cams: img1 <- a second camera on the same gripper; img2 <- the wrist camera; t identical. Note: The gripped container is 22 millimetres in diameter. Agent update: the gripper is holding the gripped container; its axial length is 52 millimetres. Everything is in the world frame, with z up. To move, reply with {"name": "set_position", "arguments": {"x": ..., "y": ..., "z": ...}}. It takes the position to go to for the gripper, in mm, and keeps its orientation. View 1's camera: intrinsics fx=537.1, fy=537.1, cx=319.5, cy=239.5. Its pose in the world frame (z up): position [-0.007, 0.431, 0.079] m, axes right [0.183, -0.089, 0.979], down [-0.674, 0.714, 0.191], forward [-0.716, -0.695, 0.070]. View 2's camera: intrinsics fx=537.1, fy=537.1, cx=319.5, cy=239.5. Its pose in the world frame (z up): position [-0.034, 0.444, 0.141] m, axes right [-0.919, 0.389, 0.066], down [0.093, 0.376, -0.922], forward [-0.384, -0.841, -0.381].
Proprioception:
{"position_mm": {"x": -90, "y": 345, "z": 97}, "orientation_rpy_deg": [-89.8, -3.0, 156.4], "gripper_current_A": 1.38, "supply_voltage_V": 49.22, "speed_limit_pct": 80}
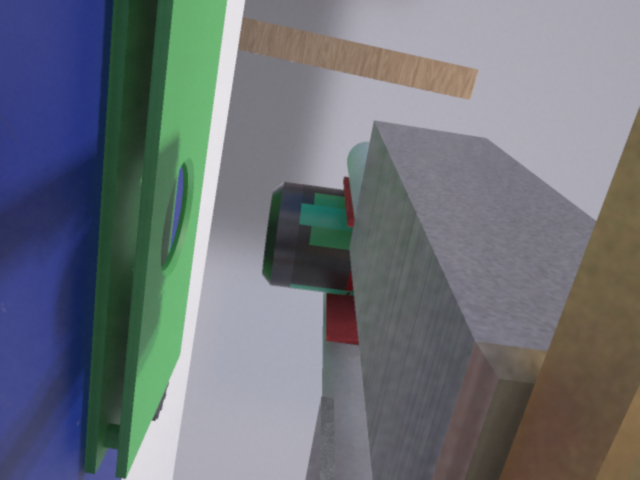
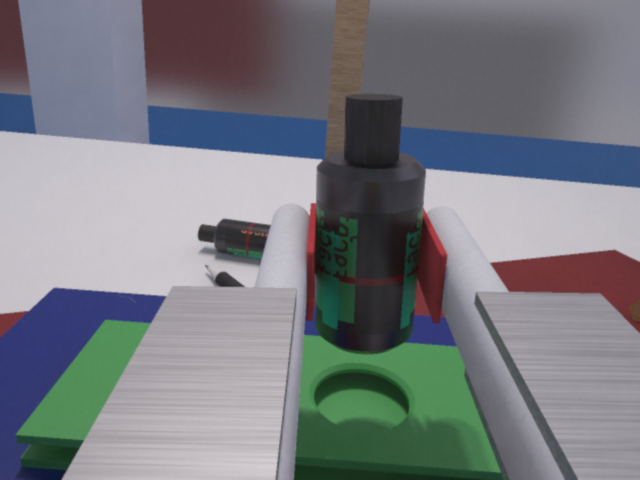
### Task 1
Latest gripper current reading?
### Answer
1.38 A
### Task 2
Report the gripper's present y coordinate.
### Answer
345 mm
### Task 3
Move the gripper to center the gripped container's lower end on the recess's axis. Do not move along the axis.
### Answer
{"name": "set_position", "arguments": {"x": -93, "y": 343, "z": 97}}
